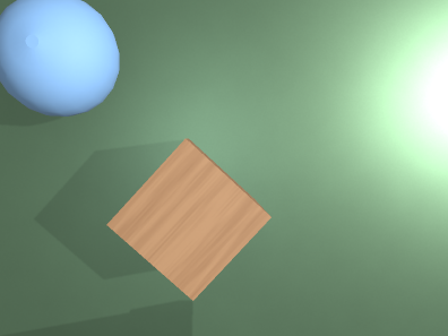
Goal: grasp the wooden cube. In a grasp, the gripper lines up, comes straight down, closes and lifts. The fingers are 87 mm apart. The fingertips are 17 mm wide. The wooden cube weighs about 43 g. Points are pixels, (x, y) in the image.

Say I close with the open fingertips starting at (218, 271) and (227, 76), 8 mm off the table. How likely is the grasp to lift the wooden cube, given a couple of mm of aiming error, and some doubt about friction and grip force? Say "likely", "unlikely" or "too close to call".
too close to call
